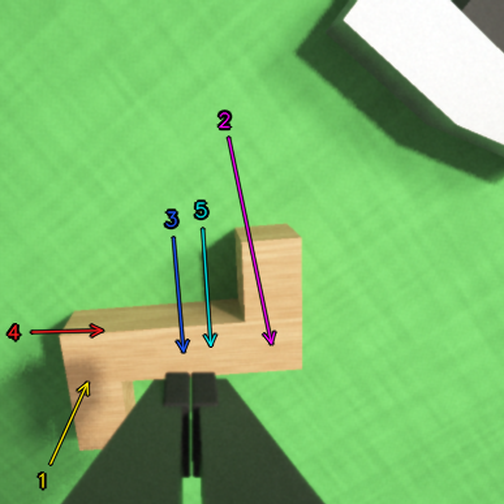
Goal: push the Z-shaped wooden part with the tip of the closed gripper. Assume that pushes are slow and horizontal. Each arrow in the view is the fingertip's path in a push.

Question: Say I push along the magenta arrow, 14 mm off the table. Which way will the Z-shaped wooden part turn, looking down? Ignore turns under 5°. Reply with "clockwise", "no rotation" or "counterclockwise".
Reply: clockwise
